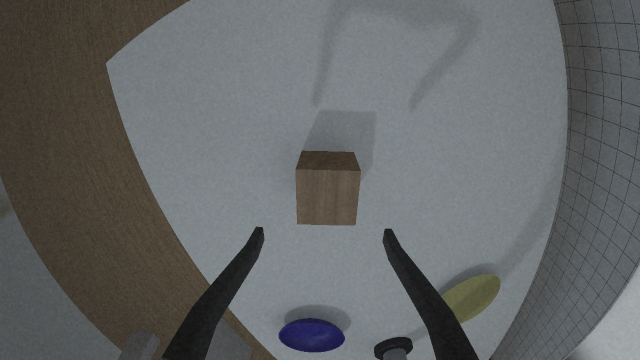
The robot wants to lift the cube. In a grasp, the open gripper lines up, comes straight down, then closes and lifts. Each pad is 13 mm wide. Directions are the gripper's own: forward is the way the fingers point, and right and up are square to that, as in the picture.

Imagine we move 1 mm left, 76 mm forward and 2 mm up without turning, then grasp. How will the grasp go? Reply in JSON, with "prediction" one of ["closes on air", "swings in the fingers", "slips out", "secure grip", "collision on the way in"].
{"prediction": "secure grip"}
